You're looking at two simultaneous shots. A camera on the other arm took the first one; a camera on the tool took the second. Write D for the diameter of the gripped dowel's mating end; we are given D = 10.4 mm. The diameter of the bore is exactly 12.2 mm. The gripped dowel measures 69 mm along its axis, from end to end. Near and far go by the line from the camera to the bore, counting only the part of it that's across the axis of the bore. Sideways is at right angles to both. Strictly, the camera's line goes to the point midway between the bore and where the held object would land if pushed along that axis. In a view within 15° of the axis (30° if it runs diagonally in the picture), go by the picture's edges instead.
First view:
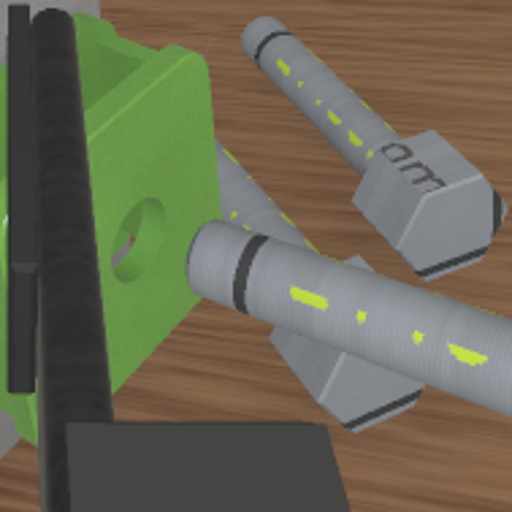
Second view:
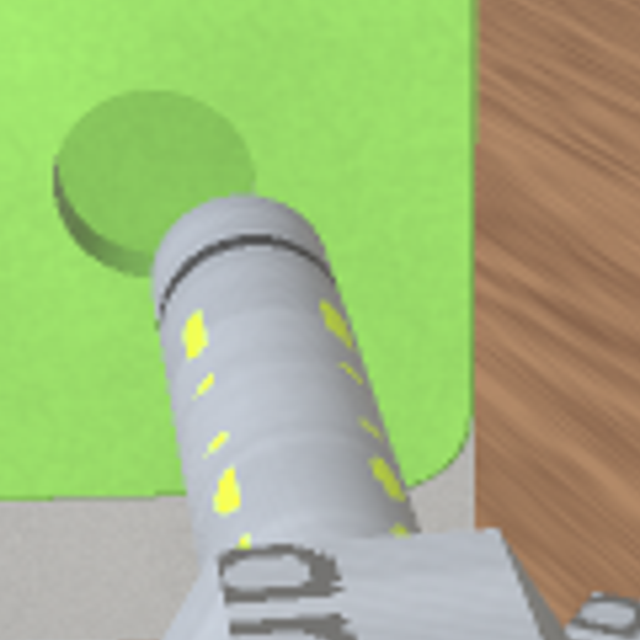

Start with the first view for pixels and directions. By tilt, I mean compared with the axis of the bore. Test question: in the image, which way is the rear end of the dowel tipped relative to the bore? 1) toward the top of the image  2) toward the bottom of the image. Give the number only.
1
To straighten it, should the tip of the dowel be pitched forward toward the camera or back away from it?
The tip should be pitched back away from the camera.
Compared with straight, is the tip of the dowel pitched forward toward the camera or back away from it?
The tip is pitched forward toward the camera.
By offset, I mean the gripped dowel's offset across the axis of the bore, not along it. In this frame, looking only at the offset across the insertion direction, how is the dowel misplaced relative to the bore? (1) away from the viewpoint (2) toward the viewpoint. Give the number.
1
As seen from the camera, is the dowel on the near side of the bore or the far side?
far
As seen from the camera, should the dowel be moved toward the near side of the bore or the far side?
near
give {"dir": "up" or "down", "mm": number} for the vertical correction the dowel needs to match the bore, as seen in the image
{"dir": "down", "mm": 1.9}
